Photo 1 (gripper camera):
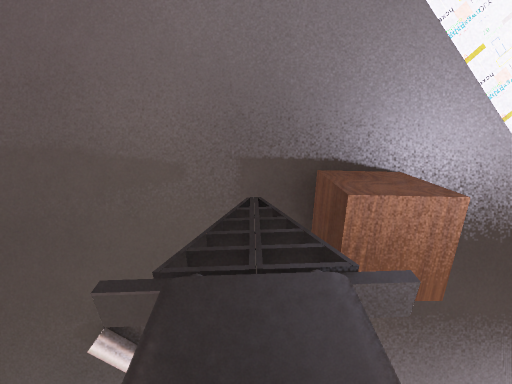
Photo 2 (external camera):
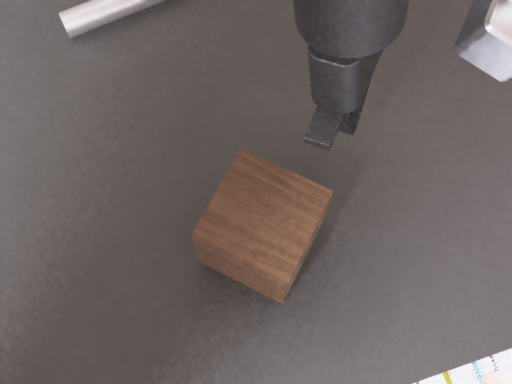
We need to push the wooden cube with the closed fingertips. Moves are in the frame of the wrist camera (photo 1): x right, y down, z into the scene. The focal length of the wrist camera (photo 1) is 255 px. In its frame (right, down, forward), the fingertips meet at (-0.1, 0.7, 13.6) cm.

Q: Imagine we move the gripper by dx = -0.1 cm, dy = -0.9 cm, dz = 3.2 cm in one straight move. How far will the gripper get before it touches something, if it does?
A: All the way
